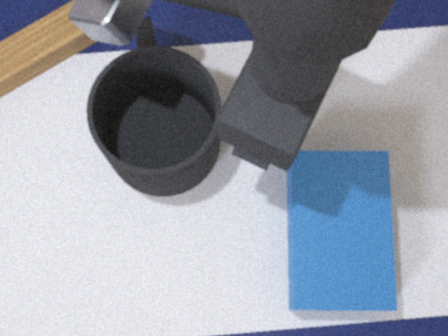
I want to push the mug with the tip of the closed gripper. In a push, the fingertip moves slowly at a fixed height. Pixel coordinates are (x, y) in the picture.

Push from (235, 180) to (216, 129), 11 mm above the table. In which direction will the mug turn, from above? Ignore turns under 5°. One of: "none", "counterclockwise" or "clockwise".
counterclockwise
